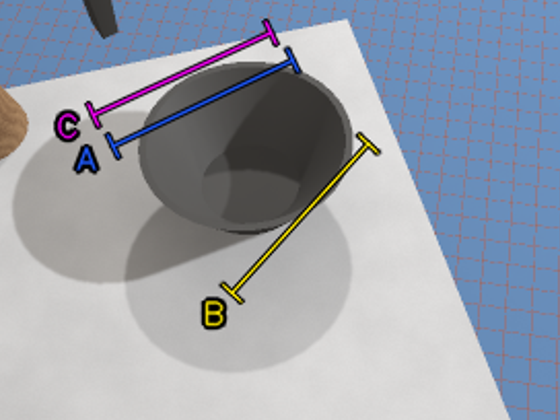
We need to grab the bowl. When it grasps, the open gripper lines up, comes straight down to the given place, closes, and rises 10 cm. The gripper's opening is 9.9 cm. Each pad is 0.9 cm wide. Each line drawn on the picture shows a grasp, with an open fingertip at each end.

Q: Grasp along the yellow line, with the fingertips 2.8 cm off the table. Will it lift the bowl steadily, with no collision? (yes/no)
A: no
